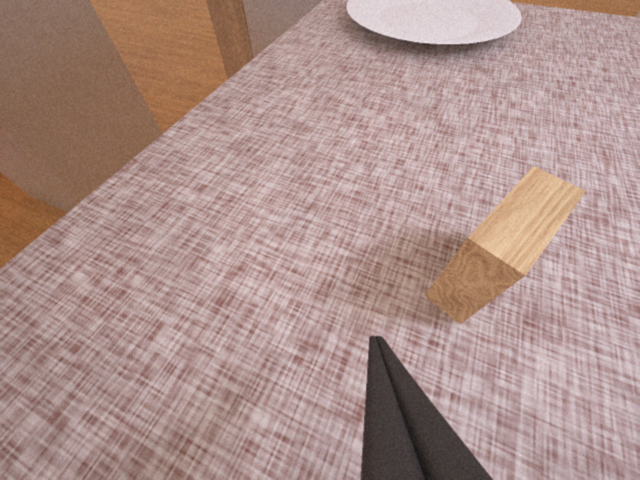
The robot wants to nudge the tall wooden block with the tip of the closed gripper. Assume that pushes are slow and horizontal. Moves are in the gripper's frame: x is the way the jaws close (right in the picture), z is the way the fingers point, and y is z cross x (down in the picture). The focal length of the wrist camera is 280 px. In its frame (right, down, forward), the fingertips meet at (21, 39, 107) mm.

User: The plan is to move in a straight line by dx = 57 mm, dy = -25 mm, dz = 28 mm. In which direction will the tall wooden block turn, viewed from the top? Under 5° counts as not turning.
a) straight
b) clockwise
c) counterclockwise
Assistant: a

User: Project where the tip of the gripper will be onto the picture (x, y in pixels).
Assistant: (491, 256)

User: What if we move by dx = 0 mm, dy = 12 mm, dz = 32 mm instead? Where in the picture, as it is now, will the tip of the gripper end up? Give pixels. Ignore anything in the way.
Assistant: (362, 324)

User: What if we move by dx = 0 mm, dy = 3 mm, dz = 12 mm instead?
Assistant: (369, 331)

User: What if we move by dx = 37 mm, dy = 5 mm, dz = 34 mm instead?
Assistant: (436, 309)

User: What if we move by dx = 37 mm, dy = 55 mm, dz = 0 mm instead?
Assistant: (456, 452)
